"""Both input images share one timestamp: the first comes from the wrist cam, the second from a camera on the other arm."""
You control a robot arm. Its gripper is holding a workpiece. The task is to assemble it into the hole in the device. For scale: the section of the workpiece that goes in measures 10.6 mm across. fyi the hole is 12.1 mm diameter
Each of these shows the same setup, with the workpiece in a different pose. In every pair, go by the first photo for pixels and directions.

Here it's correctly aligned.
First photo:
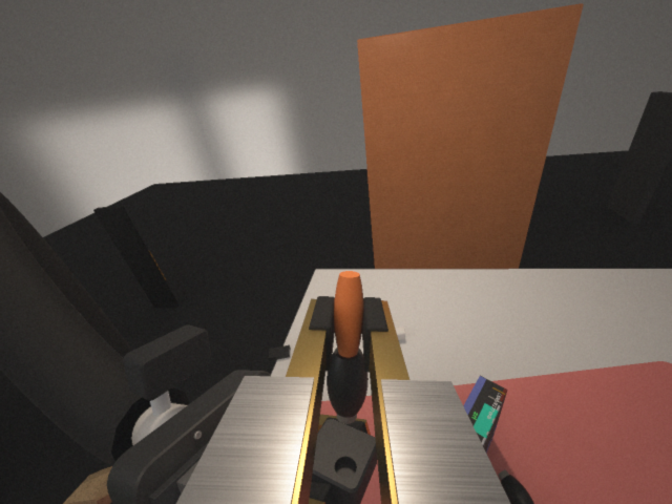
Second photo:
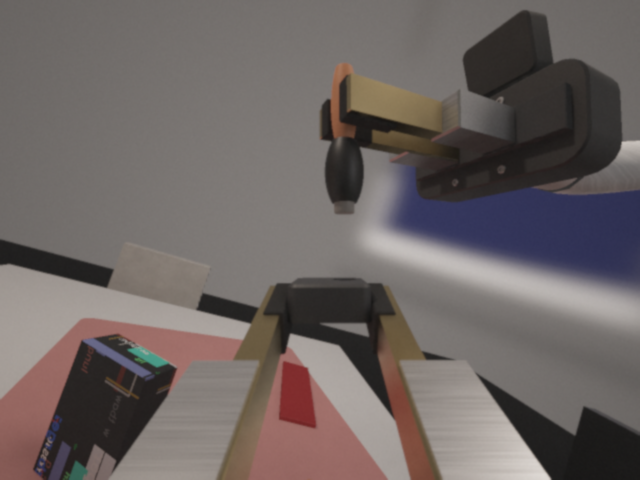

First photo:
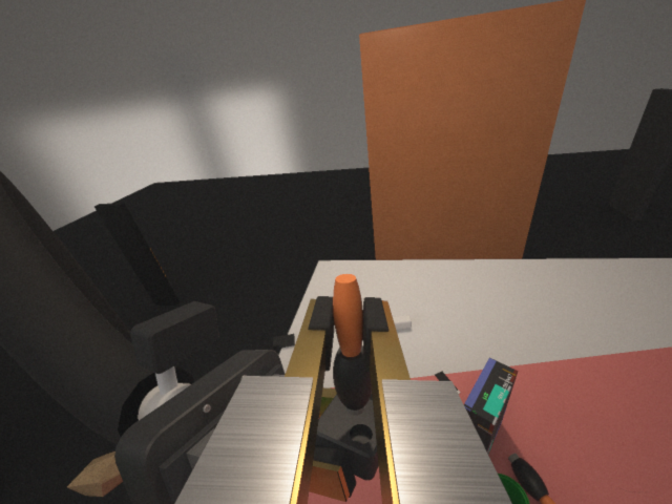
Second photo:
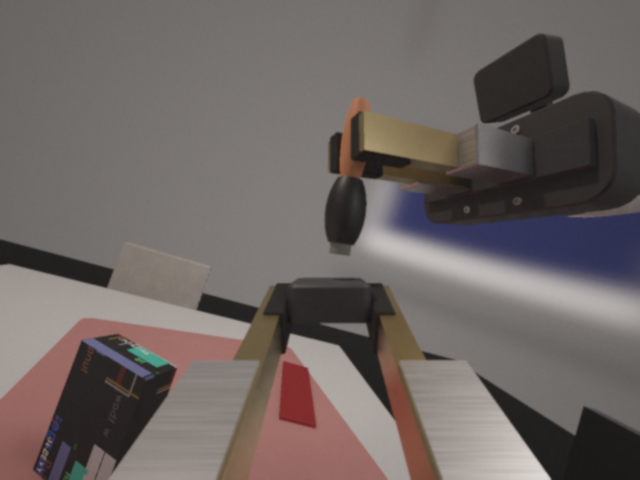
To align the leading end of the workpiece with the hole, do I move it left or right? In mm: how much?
3.4 mm right

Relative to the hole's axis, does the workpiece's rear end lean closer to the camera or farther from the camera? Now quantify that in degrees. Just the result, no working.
7° closer

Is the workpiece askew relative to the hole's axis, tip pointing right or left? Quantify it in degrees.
4° right
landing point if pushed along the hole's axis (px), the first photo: [354, 426]
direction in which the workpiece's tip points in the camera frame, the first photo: [0.07, 0.92, 0.37]

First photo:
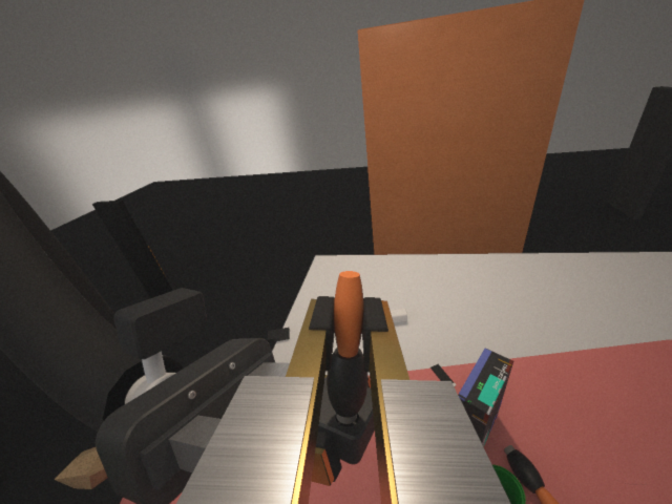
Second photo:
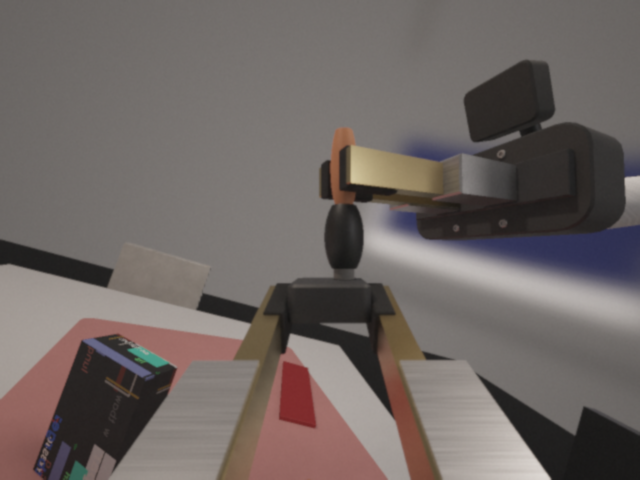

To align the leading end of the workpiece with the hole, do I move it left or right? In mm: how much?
0.3 mm right

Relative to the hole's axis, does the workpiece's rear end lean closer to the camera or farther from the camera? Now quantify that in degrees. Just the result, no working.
0°

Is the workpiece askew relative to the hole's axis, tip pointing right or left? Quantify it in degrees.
0°
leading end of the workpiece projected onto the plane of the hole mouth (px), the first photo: [346, 416]
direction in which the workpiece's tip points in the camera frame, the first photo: [-0.02, 0.96, 0.26]

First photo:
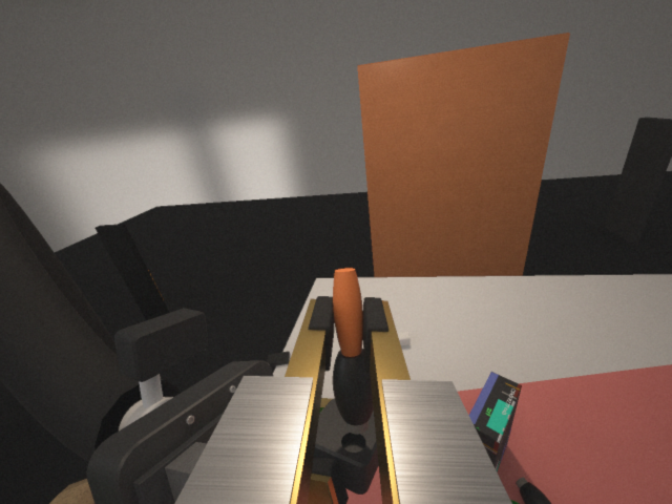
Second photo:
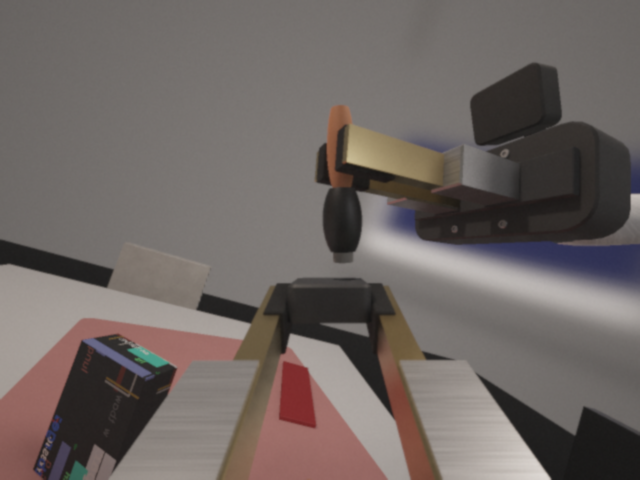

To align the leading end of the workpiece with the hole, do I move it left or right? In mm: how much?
1.7 mm left

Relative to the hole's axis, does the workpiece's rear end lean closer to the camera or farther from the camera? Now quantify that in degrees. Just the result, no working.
4° farther

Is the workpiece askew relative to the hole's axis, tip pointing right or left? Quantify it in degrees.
6° right
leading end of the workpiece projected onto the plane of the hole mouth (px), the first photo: [357, 442]
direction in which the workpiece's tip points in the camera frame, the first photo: [0.08, 0.99, 0.11]
